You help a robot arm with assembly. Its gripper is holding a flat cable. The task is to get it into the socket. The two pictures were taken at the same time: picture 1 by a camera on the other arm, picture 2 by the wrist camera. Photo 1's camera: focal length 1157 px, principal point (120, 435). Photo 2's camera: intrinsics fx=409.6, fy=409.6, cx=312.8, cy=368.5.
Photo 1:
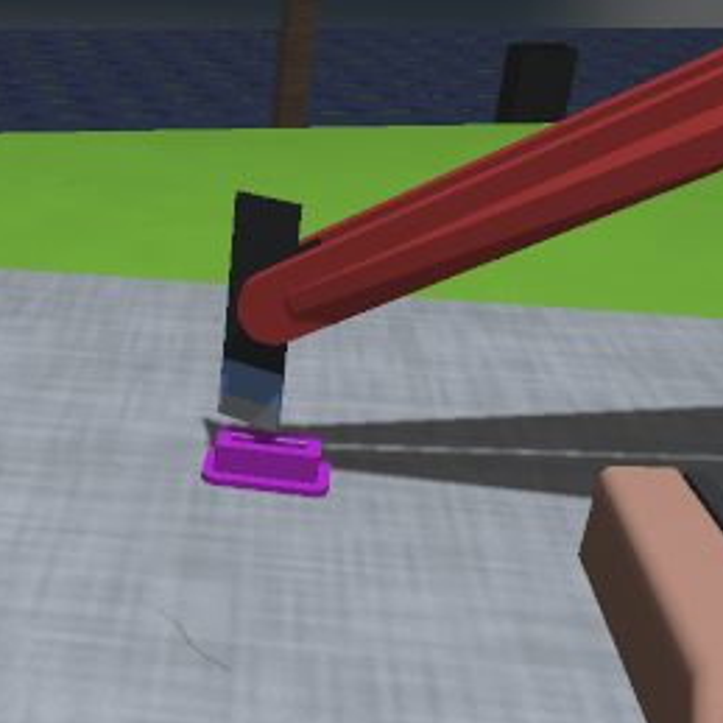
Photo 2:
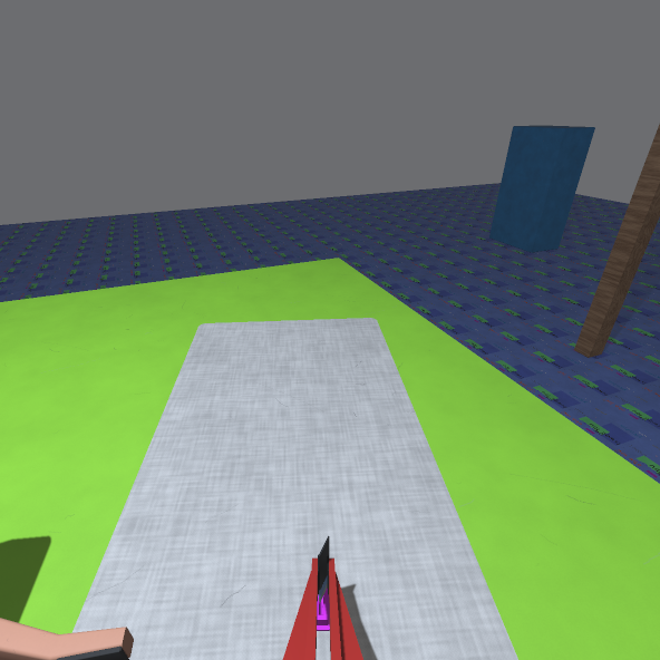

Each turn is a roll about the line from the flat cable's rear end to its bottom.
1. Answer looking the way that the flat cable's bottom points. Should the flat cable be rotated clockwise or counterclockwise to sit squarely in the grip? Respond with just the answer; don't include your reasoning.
counterclockwise
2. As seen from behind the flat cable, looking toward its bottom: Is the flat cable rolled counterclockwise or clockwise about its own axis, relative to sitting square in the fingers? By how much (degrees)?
clockwise, 24°
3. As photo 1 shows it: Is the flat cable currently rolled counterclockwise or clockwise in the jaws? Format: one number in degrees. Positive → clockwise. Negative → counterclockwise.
+24
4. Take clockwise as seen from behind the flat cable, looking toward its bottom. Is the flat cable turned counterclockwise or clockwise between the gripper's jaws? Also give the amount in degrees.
clockwise, 24°
